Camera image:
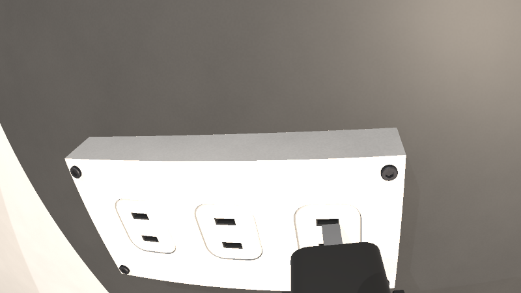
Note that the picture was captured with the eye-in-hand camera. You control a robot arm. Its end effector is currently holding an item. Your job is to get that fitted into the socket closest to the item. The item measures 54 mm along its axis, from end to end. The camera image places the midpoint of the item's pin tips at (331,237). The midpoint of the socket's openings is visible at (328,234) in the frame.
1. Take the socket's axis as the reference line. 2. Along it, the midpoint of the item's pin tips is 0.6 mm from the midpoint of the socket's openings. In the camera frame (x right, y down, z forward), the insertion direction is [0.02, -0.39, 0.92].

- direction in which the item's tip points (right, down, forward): [-0.08, -0.41, 0.91]
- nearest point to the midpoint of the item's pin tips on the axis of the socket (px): (328,236)
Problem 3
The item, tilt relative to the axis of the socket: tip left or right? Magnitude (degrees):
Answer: left, 6.0 degrees
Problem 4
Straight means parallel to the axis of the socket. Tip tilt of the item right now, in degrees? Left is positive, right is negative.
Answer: +6.0°
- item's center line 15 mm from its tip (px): (335,268)
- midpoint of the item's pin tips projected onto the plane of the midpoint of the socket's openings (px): (331,236)
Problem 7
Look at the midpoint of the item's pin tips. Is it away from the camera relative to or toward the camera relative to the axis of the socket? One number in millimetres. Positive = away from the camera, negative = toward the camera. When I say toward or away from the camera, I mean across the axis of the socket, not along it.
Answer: +0.6
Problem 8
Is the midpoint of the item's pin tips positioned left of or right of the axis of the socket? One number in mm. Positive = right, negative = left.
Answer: +0.9
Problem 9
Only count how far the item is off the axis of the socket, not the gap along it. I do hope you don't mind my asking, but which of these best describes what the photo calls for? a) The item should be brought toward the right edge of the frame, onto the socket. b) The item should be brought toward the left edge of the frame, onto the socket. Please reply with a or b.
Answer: b
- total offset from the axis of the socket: 1.1 mm
